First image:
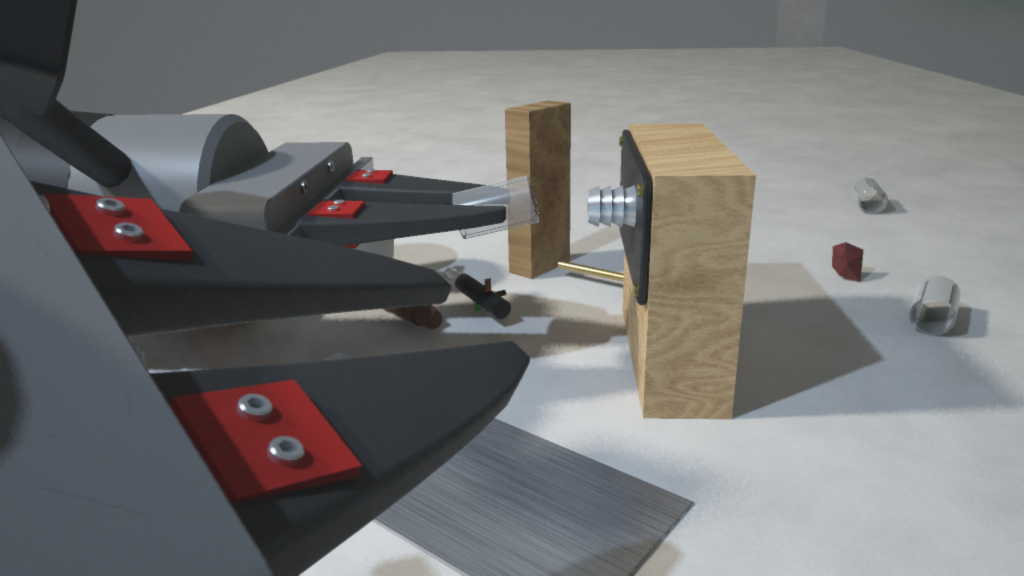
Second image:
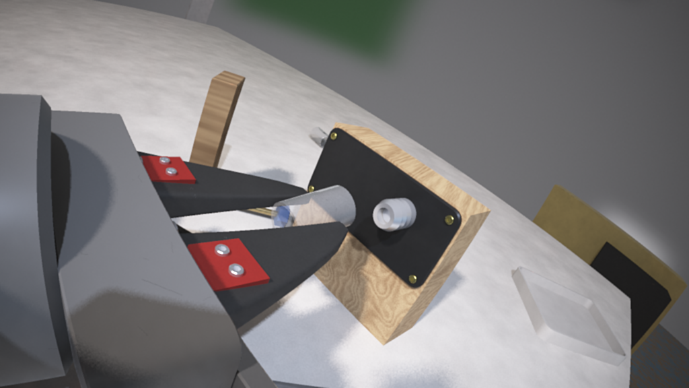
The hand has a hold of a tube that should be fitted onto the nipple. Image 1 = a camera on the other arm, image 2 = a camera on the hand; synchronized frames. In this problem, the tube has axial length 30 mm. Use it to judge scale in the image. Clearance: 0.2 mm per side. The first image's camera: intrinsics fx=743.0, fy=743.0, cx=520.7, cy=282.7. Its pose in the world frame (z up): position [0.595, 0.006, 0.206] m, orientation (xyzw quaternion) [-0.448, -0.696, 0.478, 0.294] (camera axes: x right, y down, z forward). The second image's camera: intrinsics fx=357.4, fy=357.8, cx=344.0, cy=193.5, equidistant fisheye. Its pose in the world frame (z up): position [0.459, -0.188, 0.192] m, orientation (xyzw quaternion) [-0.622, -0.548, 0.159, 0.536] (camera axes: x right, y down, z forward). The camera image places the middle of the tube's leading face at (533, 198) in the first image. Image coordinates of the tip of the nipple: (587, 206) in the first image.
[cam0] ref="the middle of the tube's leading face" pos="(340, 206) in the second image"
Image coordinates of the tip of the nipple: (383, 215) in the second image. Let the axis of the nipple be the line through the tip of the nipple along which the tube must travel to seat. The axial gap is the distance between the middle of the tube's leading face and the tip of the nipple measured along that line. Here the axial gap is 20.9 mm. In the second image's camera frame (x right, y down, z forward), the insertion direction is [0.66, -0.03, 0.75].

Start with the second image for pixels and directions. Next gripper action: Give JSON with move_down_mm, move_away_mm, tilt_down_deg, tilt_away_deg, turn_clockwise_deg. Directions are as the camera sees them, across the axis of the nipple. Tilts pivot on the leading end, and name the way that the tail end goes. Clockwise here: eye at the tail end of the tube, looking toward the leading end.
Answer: {"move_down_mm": 6.6, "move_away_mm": -7.4, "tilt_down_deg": -11, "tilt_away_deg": -8, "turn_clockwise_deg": 0}

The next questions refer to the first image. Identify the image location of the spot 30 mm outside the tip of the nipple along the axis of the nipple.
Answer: (508, 206)

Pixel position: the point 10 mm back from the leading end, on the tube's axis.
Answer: (509, 204)

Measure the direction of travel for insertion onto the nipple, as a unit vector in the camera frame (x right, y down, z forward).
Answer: [1.00, 0.00, -0.05]

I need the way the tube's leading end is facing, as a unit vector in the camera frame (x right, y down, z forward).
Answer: [0.97, -0.22, -0.12]

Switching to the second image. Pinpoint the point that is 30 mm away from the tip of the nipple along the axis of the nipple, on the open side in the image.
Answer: (341, 221)

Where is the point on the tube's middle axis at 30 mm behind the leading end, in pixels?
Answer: (285, 225)

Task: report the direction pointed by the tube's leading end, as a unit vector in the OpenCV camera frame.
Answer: [0.72, -0.23, 0.66]

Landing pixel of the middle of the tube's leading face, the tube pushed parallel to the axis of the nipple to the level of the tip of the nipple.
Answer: (369, 203)

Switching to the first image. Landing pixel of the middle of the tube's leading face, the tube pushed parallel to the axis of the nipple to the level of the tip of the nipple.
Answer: (587, 198)

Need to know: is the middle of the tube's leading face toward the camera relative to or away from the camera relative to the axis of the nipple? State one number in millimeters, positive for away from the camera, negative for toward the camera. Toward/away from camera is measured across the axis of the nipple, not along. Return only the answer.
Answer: +9

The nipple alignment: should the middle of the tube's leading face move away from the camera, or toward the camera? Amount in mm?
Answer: Toward, 9 mm

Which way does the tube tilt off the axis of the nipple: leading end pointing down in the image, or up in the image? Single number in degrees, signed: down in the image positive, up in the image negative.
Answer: -13

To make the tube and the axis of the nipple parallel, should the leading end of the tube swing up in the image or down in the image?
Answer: Down
